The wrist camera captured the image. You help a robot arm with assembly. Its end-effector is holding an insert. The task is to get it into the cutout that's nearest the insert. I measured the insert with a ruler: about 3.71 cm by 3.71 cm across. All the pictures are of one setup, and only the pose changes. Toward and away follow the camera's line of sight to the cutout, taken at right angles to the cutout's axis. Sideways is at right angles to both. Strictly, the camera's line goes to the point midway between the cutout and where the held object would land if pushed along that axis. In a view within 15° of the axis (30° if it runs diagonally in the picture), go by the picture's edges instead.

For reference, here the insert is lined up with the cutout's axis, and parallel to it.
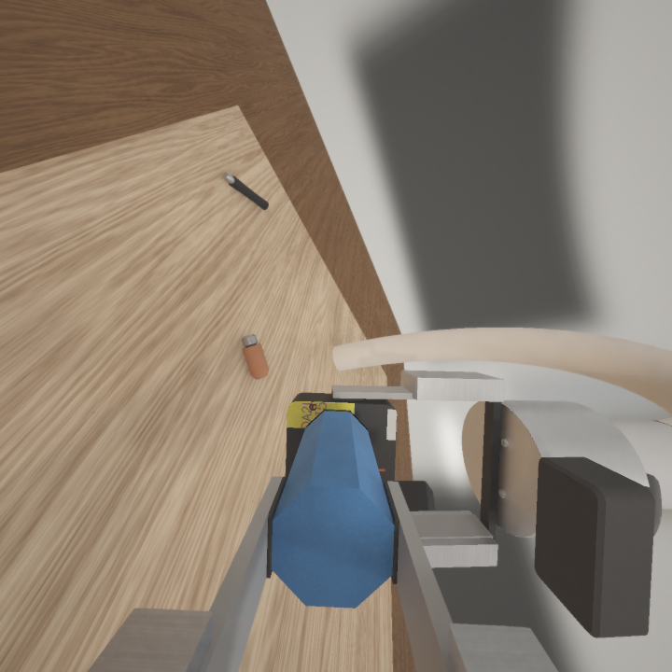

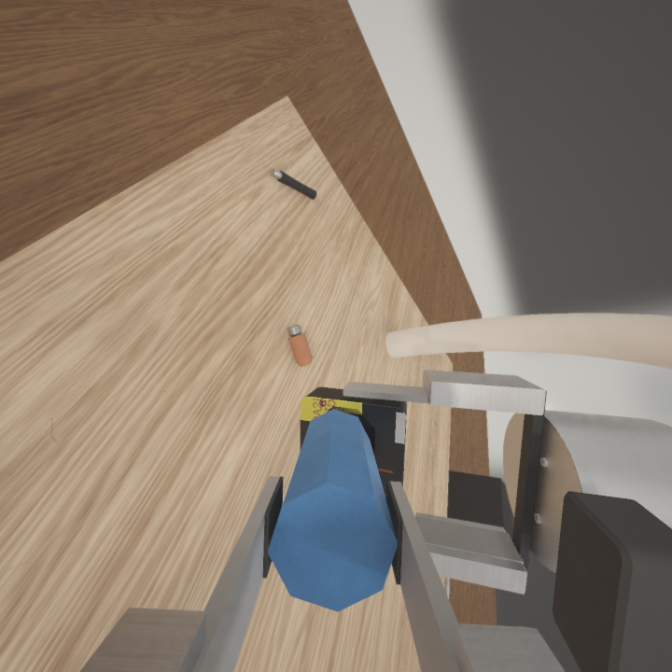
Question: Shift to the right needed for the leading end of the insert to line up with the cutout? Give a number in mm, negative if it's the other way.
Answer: +2.9
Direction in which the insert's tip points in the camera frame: [0.02, -0.02, 1.00]
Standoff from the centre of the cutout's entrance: 8.1 mm

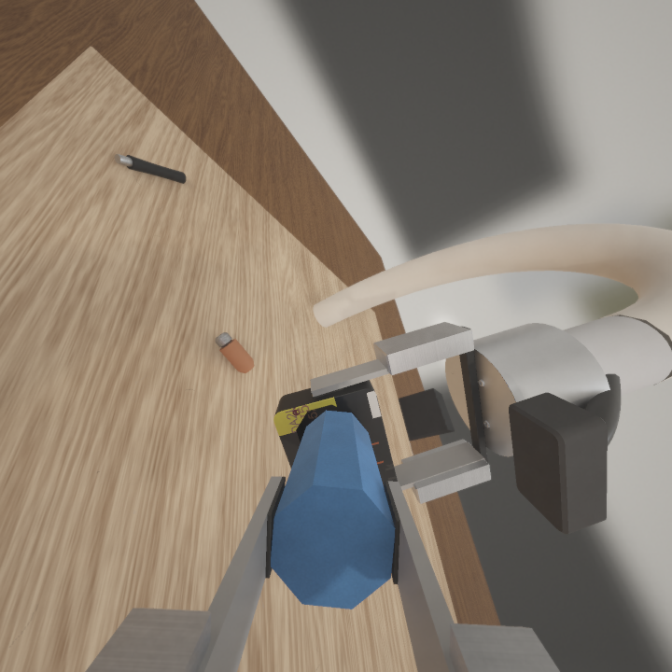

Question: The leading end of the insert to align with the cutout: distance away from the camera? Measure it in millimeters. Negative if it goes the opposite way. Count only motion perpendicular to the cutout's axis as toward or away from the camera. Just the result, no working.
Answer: +1.4

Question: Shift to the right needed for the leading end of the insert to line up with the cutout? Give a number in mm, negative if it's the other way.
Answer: -4.8
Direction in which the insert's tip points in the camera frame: [0.02, -0.02, 1.00]
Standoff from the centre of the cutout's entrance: 12.0 mm
